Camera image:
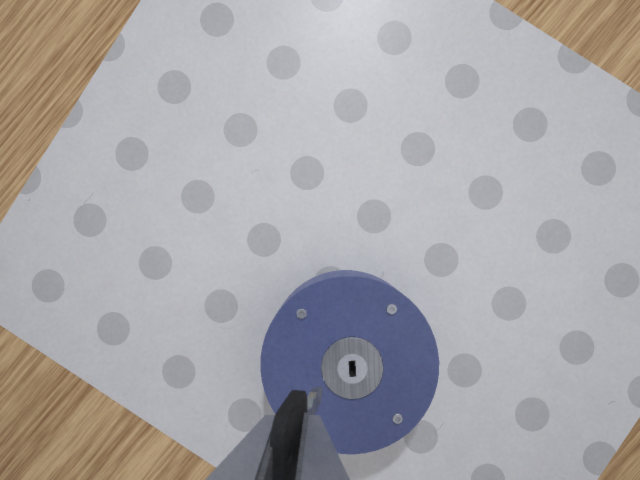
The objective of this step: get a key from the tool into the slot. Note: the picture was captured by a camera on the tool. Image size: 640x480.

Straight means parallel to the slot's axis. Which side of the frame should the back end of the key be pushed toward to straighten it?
Right
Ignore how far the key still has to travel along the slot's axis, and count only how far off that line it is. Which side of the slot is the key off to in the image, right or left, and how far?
Left, 13.2 mm
